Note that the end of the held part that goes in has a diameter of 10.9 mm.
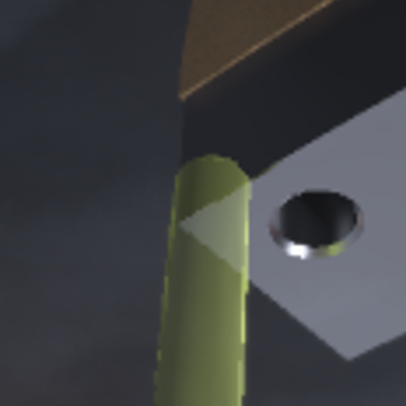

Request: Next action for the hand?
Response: Tilt the held part's tail end 2° right, pivoting on its tip. Shift the held part 15 mm right and 11 mm away from the camera. Then slide it straight in.

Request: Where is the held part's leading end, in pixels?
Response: (212, 180)

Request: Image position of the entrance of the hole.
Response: (316, 225)

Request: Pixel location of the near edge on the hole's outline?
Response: (317, 195)

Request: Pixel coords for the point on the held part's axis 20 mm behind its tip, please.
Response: (205, 283)

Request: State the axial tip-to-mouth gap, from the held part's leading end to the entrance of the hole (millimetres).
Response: 1 mm

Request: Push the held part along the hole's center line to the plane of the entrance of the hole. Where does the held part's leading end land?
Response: (212, 174)
